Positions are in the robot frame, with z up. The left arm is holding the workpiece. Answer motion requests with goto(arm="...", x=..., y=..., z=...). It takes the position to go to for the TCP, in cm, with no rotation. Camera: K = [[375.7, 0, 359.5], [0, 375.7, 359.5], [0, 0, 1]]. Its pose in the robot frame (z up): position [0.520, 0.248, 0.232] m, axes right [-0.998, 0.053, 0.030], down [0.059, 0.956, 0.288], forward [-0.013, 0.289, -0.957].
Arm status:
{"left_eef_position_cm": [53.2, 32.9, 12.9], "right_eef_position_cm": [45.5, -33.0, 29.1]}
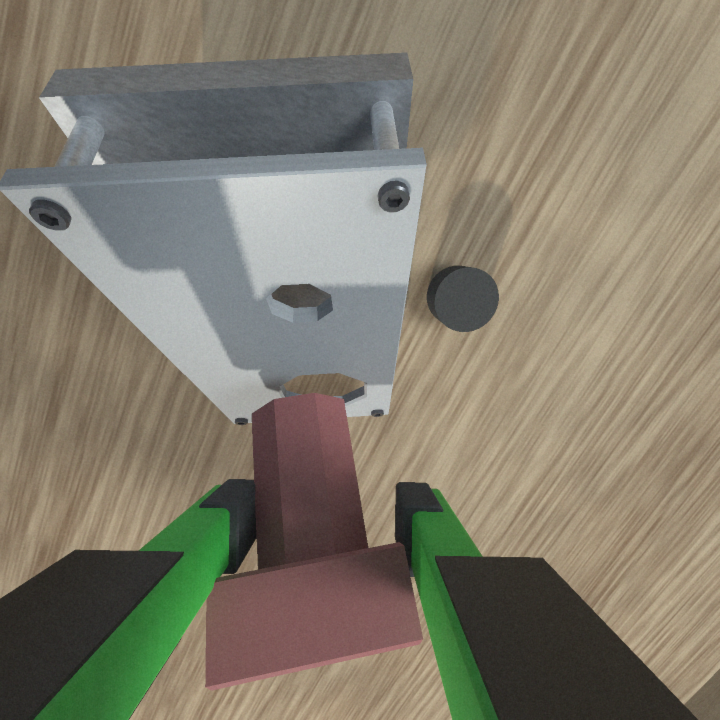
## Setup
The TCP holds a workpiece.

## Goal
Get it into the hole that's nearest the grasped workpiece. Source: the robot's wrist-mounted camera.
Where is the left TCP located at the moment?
[53.2, 32.9, 12.9]

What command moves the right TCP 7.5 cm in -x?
goto(arm="right", x=38.0, y=-33.0, z=29.1)
